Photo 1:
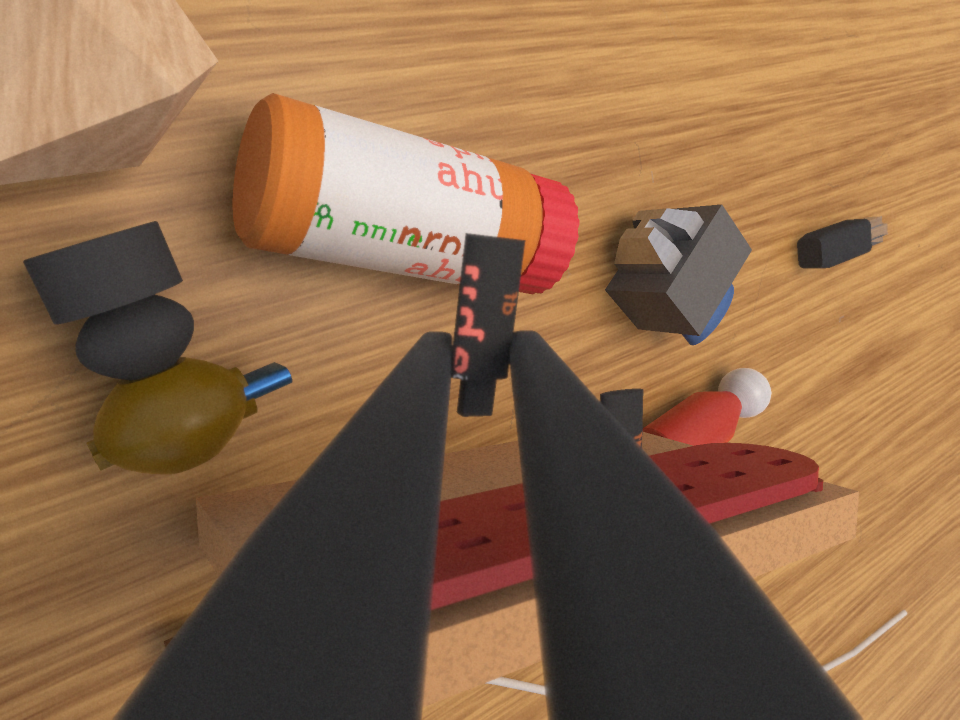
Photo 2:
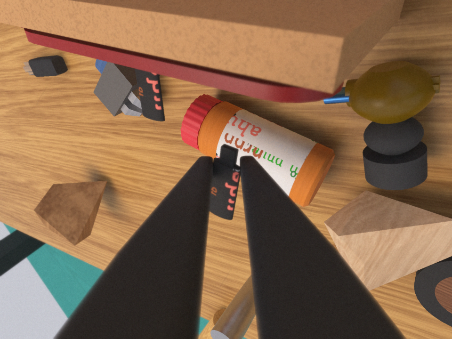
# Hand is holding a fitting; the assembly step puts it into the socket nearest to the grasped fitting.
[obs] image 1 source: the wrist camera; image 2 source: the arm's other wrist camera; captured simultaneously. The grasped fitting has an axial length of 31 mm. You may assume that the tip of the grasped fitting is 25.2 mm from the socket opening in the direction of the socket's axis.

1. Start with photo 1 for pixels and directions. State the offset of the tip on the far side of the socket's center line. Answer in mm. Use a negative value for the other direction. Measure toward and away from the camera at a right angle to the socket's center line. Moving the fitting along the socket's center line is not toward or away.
-3
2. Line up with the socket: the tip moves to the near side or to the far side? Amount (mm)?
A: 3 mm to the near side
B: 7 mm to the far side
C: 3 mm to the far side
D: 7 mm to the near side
C
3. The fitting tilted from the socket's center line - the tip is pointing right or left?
Left
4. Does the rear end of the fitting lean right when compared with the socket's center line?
Yes
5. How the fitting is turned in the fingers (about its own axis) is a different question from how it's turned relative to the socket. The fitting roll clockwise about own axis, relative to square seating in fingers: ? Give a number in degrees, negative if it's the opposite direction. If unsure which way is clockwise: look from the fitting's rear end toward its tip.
-29.8
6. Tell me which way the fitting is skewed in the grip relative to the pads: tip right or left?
Left
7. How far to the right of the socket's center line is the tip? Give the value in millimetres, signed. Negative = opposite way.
1
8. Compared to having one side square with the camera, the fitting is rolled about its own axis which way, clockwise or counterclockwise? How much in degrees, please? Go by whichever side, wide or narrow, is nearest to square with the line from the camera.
31.2 deg counterclockwise
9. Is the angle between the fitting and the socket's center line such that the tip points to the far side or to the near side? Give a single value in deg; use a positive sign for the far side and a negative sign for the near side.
2.4
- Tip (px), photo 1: (474, 414)
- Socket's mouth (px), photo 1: (472, 542)
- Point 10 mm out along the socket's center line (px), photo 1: (472, 491)
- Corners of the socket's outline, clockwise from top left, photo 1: (451, 543), (483, 535), (493, 541), (461, 550)
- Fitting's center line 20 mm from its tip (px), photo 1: (488, 303)
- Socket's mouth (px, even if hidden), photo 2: (231, 76)
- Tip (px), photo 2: (229, 147)
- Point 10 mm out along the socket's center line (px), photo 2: (231, 105)
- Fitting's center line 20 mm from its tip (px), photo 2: (223, 191)
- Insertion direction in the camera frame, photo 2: [-0.01, -0.80, -0.59]
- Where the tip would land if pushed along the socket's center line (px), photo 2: (229, 79)
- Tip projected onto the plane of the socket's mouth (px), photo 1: (475, 548)
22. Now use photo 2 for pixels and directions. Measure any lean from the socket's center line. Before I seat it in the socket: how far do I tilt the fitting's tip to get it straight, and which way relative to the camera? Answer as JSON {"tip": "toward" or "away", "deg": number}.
{"tip": "toward", "deg": 2.4}
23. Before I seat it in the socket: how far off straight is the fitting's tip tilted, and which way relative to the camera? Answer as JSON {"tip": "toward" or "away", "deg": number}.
{"tip": "away", "deg": 2.4}
